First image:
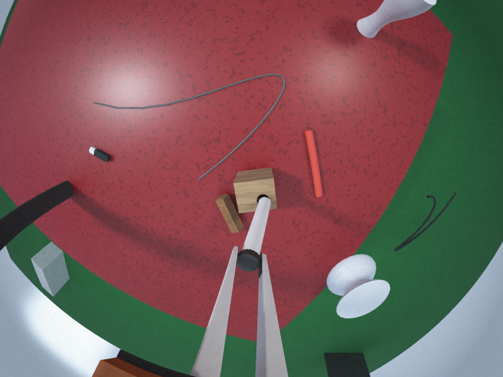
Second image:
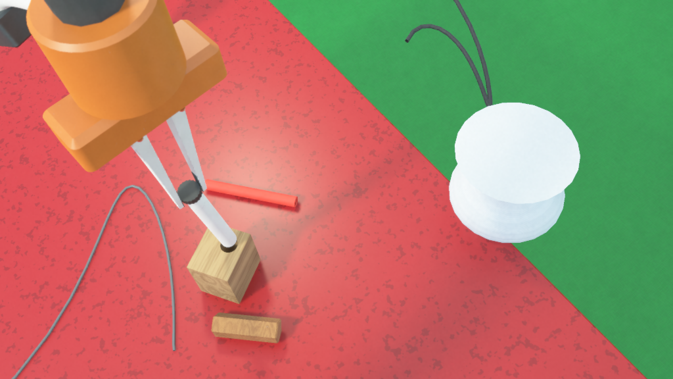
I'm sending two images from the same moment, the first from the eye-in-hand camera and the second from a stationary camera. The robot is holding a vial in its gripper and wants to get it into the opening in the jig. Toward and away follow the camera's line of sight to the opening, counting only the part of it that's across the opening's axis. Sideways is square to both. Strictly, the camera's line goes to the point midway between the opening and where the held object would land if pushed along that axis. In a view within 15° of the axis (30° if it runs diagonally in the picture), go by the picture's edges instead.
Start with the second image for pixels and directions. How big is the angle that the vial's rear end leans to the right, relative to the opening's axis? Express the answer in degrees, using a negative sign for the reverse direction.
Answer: -6
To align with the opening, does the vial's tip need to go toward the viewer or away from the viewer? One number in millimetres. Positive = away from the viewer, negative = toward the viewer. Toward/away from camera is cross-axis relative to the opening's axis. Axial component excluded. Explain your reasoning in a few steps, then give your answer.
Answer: The second image: tip at [229, 239], opening at [228, 244]
The first image: tip at [264, 202], opening at [263, 200]
Let g be the gap along the axis, d the offset away from the second image's camera, and s the offset to the right in the second image
s ≈ 2.0 mm
In the second image it looks 4.1 mm out along the axis: 0.5 g + 0.87 d = 4.1
In the first image it looks 2.8 mm out along the axis: 0.39 g - 0.73 d + 0.56 s = 2.8
Solving: g = 6.3 mm, d = 1.1 mm
Final answer: -1.1
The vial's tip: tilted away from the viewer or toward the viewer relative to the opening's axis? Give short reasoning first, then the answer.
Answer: If it were straight, the vial would be seen about 30° from end-on
It's seen about 26° from end-on
Its rear end leans 30 - 26 = 4° toward the viewer, so its tip points away from the viewer
Final answer: Away
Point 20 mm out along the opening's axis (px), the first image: [263, 206]
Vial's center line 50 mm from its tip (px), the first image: [259, 221]
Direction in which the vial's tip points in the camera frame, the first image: [0.17, -0.35, 0.92]
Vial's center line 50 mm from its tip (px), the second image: [213, 220]
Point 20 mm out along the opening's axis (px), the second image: [224, 235]
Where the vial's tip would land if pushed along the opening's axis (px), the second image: [230, 242]
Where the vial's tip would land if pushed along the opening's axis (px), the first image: [264, 200]
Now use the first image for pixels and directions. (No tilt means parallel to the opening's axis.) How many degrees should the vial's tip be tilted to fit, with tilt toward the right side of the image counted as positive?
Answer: -8°
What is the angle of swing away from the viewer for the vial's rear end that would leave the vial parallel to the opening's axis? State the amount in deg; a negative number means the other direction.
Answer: 0
